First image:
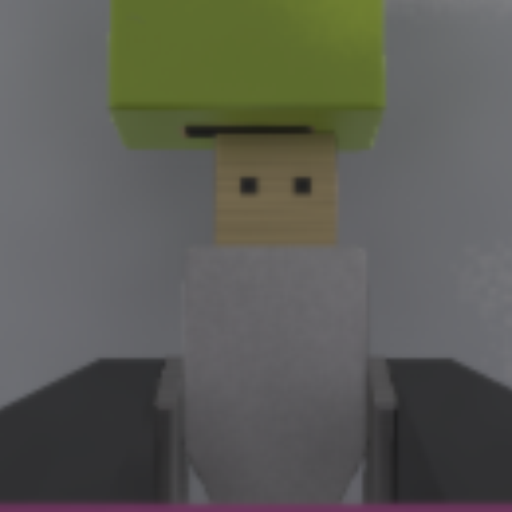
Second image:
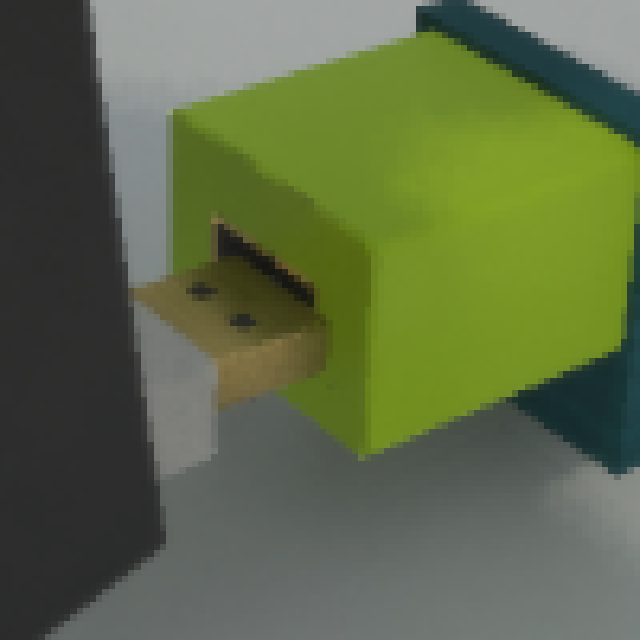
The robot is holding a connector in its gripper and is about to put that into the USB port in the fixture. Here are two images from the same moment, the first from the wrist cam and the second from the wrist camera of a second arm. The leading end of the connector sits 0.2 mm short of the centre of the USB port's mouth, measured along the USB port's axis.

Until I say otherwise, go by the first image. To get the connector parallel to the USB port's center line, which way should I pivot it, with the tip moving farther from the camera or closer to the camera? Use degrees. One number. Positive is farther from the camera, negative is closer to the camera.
-2
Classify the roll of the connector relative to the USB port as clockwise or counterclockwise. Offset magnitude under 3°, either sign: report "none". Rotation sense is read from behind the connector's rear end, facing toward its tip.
none
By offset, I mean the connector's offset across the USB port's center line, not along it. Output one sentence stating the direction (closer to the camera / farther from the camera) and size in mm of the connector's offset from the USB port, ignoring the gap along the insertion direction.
The connector is 1 mm farther from the camera.
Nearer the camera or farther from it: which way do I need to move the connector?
Nearer the camera.
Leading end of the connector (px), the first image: (275, 136)
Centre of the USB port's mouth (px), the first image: (247, 131)
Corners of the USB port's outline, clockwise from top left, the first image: (183, 125), (311, 125), (309, 137), (186, 137)
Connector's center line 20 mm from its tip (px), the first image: (275, 333)
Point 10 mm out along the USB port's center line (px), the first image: (247, 229)
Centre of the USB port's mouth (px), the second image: (263, 281)
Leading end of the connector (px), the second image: (282, 311)
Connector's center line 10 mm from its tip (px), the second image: (173, 349)
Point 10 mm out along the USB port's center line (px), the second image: (153, 321)
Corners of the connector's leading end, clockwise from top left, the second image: (237, 252), (332, 319), (329, 371), (235, 302)
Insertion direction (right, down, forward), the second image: [0.79, -0.29, 0.53]
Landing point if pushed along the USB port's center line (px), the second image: (284, 310)
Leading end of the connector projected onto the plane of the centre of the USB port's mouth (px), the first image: (275, 134)
